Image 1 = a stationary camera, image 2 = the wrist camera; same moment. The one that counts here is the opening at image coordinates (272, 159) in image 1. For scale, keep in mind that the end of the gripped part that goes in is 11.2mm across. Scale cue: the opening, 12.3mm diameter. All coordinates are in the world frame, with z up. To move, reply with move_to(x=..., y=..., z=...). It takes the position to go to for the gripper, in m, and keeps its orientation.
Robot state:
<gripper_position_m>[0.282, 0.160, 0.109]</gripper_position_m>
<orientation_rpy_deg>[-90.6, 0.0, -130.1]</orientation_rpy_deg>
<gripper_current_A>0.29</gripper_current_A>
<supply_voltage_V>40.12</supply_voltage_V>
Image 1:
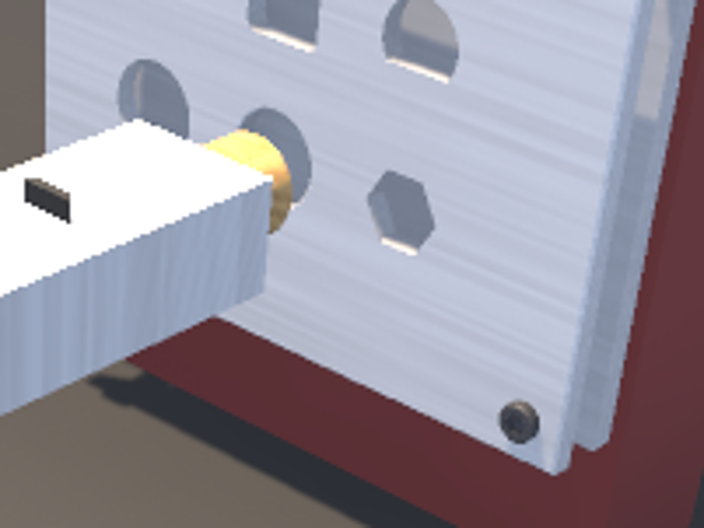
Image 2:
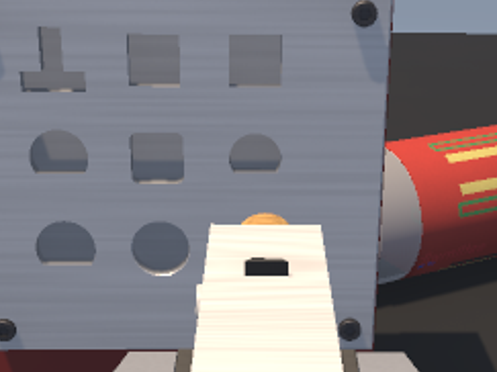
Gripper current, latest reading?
0.29 A
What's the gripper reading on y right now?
0.160 m
